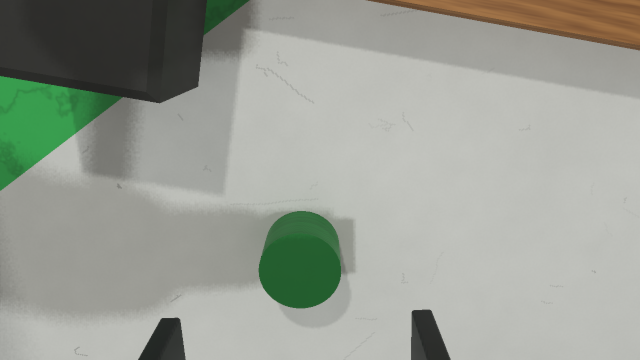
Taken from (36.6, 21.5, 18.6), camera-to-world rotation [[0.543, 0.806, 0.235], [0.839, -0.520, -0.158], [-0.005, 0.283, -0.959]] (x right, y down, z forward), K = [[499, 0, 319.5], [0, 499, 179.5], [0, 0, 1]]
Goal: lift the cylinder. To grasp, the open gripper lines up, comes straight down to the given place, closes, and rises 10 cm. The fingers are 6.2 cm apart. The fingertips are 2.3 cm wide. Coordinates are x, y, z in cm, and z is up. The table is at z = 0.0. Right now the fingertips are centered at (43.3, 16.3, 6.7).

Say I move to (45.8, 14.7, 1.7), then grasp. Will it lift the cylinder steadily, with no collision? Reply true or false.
false
